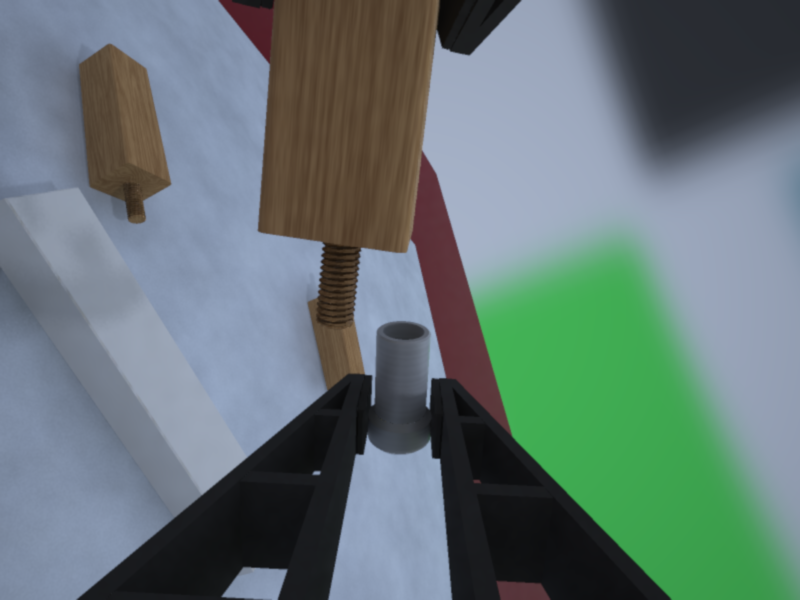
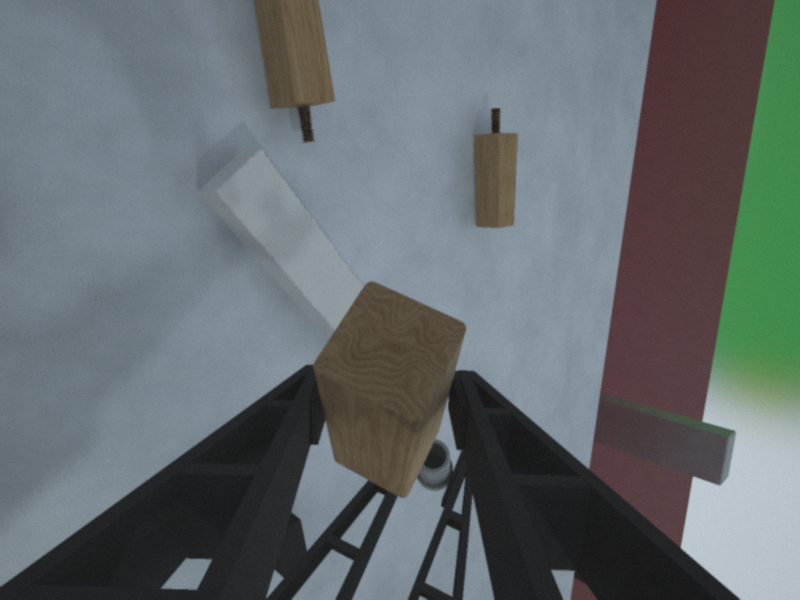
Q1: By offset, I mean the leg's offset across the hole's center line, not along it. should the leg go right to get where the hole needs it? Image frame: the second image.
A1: yes

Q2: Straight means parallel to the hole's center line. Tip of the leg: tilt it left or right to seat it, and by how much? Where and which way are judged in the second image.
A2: Right by 6°

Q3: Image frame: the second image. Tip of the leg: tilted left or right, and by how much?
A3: Left by 6°

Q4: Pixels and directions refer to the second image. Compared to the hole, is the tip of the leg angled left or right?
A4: Left.

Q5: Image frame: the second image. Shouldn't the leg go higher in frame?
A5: Yes
